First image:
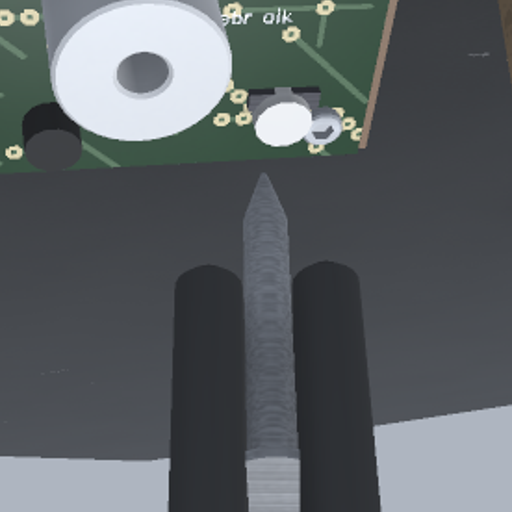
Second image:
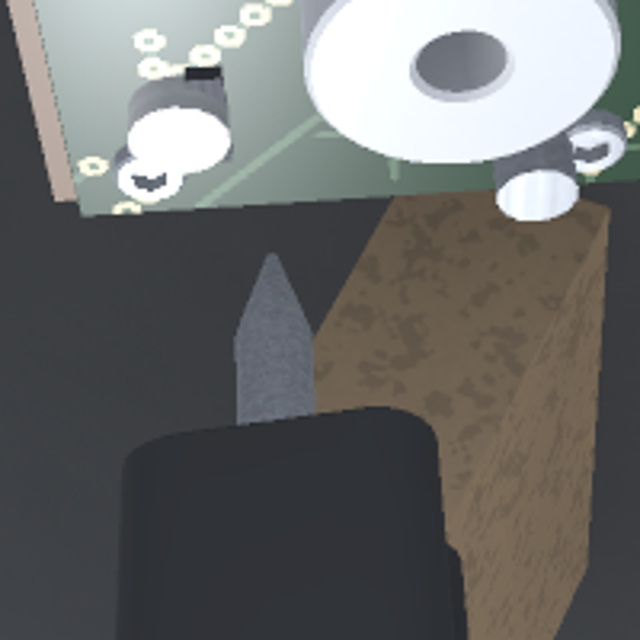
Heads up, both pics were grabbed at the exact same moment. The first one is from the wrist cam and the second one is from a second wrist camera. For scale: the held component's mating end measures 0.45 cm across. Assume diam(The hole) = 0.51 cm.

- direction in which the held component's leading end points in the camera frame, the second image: [-0.02, -0.77, 0.64]
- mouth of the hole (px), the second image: [462, 67]

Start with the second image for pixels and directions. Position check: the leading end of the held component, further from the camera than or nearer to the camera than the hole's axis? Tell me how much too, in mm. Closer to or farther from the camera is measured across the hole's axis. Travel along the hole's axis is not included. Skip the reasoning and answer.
further, 12.3 mm

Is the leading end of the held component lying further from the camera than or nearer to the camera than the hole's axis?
further
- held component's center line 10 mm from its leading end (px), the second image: [275, 379]
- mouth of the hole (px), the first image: [143, 75]
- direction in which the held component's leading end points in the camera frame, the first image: [-0.02, -0.77, 0.64]
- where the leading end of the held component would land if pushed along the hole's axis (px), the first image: [258, 155]
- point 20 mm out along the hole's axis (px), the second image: [494, 366]
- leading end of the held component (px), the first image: [263, 175]
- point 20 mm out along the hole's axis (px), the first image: [171, 225]
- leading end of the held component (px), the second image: [272, 257]
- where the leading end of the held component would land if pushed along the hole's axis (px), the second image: [270, 218]

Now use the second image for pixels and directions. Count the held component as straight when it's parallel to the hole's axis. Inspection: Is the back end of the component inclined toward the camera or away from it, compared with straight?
The back end is inclined 9° toward the camera.

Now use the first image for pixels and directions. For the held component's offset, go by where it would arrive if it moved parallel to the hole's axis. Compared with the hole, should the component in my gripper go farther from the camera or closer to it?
It should go closer to the camera.

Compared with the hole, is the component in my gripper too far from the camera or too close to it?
It's too far from the camera.
